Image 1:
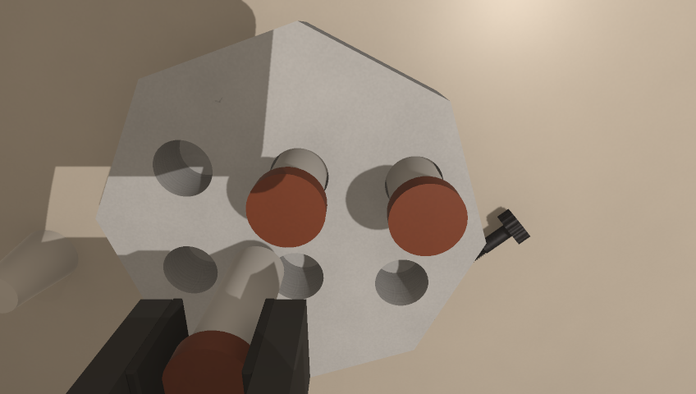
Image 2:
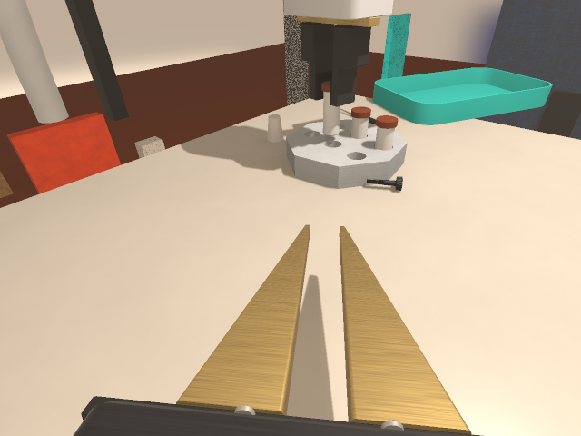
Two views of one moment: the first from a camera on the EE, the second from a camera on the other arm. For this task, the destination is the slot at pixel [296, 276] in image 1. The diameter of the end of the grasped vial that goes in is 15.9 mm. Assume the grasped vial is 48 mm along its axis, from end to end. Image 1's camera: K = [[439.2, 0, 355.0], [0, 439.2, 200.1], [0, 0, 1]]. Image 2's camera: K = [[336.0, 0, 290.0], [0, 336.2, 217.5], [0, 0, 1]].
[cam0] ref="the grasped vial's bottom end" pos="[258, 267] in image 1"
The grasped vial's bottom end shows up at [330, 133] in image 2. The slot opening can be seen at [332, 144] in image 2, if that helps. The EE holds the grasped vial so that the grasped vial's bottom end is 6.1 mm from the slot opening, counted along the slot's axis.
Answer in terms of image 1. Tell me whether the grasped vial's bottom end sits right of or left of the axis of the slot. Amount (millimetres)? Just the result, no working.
12.2 mm left
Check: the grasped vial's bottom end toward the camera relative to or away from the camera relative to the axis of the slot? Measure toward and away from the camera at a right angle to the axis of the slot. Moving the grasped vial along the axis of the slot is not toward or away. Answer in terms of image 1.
toward
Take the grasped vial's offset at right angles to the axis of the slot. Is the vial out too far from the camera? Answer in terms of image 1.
No
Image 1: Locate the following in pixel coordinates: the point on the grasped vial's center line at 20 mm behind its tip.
[242, 306]
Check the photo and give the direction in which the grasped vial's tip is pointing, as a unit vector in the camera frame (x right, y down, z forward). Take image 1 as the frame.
[0.01, -0.37, 0.93]
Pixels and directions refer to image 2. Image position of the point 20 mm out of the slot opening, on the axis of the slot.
[333, 124]
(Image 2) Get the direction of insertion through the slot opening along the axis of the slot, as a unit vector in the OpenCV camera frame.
[0.03, 0.82, 0.58]
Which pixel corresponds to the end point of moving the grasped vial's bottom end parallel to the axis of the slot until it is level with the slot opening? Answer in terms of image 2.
[330, 139]
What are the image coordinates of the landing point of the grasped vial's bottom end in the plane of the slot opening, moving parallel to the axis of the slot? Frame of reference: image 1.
[262, 258]
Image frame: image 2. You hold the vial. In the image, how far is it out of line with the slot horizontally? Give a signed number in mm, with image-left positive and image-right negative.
+2.3 mm
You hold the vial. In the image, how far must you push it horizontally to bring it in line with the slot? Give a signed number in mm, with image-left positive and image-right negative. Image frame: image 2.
-2.3 mm
